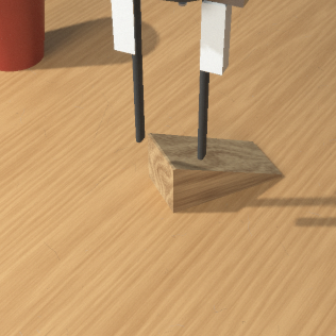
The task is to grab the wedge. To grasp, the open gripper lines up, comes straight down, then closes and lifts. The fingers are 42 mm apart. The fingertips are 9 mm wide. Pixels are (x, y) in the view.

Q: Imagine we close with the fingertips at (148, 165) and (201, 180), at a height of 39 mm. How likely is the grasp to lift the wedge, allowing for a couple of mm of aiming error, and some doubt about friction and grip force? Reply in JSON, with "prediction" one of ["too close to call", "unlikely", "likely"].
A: {"prediction": "unlikely"}
